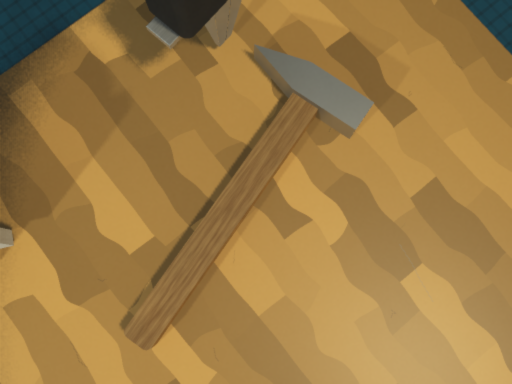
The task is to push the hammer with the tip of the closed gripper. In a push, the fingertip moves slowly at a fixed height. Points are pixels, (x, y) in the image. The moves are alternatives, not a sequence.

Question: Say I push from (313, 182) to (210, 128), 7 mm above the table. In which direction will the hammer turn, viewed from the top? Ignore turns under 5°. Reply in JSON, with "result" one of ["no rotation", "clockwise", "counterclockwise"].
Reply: {"result": "clockwise"}

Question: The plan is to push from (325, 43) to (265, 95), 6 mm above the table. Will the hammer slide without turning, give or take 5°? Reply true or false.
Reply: false

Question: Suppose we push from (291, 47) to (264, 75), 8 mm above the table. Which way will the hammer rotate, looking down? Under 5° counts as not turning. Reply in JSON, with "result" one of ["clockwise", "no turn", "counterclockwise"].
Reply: {"result": "counterclockwise"}
